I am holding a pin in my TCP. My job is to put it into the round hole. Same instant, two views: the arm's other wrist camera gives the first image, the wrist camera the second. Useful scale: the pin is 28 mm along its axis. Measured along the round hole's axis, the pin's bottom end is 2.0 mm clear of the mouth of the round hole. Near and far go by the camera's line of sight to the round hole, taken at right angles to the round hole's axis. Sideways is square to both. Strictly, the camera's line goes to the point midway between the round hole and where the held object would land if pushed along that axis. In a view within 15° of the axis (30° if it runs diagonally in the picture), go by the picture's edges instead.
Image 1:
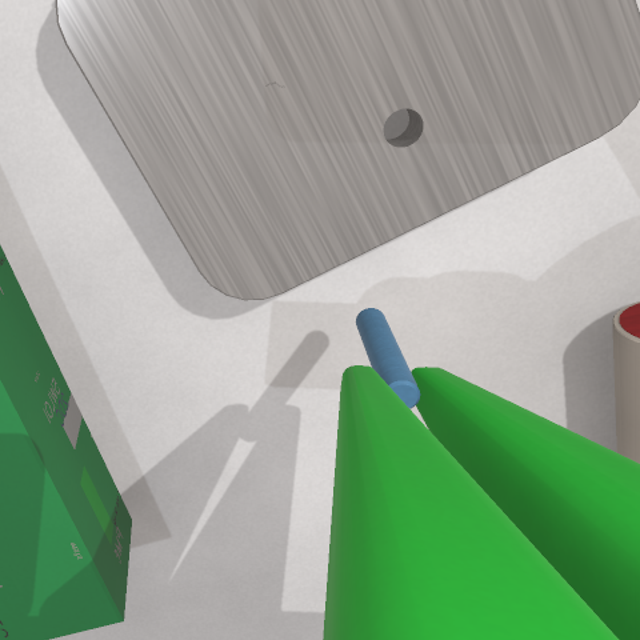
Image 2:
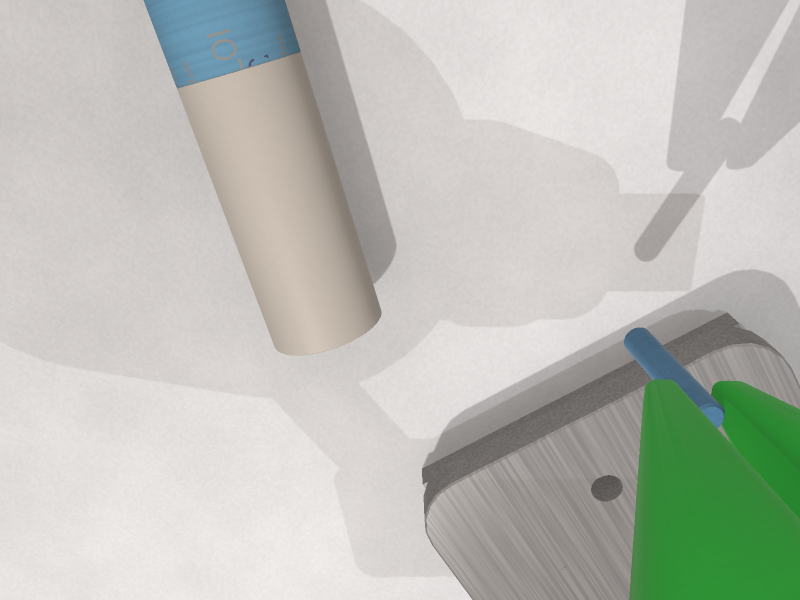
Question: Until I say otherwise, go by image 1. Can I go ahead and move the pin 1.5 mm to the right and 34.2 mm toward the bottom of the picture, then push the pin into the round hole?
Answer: Not yet. That move goes the wrong way. Tilt the pin's back end 5° to the right, pivoting on its leading end. Shift the pin 1.5 mm to the right and 34.2 mm toward the top of the picture. Then push it straight in.
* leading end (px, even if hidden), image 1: (370, 320)
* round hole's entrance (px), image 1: (403, 128)
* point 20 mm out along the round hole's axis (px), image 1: (445, 151)
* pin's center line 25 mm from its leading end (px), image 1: (398, 388)
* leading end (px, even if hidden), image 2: (636, 339)
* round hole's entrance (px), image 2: (606, 488)
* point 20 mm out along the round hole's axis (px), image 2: (637, 558)
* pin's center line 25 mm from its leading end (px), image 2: (701, 409)
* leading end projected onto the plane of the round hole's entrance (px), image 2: (633, 334)
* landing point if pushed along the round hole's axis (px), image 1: (367, 315)

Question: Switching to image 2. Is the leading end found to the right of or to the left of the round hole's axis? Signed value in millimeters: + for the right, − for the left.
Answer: 18.4

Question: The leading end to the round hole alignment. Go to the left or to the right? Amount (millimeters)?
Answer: left, 18.4 mm

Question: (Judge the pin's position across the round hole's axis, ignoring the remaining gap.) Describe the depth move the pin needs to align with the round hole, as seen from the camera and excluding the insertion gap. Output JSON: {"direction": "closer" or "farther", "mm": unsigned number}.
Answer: {"direction": "farther", "mm": 28.8}

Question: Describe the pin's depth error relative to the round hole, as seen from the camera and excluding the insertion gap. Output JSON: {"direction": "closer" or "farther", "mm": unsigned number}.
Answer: {"direction": "closer", "mm": 28.8}
